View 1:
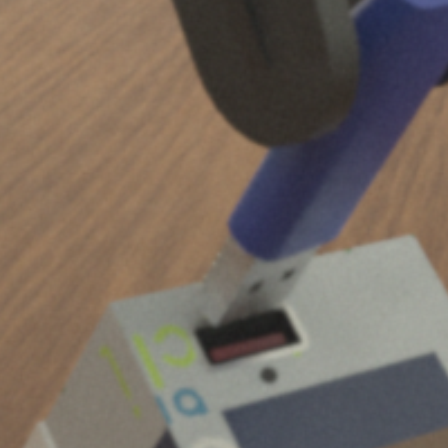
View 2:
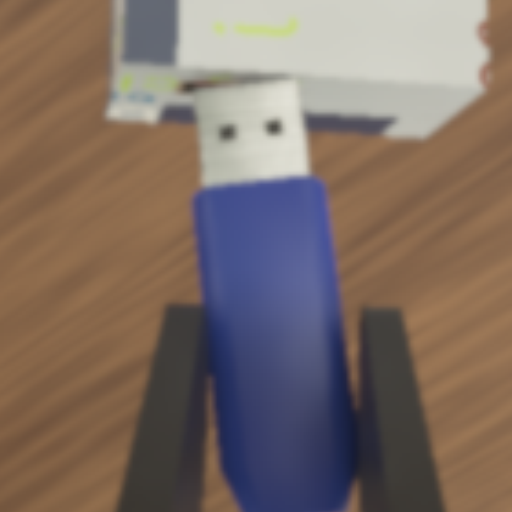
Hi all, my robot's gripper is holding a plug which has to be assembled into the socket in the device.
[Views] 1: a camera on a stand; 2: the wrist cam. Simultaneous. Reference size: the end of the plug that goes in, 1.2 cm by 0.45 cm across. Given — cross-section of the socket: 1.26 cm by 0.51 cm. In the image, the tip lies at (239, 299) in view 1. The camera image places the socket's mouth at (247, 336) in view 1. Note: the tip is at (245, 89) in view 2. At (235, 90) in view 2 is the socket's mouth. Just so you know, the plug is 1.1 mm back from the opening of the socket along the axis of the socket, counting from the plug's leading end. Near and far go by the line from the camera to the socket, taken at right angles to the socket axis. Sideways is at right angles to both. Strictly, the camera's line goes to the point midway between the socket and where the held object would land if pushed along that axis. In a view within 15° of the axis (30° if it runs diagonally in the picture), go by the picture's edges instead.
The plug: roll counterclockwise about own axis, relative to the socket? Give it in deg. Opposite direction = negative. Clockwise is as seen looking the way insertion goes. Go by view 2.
+11
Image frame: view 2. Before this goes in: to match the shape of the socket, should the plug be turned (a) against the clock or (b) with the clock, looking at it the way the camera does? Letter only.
b
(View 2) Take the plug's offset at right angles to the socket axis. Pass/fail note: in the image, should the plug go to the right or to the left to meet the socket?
To the left
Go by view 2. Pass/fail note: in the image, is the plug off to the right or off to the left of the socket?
Off to the right
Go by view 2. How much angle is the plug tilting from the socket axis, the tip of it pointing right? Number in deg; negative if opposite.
-8
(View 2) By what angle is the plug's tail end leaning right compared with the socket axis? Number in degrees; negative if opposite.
+8
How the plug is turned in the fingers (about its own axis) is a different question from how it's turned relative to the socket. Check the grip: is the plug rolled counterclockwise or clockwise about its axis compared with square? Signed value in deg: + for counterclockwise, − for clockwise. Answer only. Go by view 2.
0
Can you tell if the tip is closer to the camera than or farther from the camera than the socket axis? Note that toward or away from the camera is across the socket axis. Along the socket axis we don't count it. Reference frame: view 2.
closer
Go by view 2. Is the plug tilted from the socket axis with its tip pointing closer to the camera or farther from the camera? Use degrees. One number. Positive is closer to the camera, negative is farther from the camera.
-5
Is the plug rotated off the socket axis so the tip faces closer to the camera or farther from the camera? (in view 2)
farther
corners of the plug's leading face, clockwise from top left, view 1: (190, 299), (263, 271), (287, 299), (214, 328)
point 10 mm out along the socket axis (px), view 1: (279, 287)
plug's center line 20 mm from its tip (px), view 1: (313, 179)
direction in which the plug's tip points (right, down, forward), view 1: [-0.45, 0.70, 0.55]
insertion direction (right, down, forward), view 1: [-0.41, 0.61, 0.68]
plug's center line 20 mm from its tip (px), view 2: (266, 257)
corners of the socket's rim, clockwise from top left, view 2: (184, 81), (291, 88), (283, 99), (179, 92)
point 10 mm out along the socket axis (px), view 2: (233, 172)
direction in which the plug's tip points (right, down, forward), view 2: [-0.12, -0.94, 0.31]
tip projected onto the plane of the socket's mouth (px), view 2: (245, 80)
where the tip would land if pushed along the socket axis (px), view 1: (236, 304)
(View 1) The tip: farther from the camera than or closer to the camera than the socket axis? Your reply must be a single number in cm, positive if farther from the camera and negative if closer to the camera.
+0.3
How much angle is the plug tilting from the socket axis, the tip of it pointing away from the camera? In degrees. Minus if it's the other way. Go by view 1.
-9
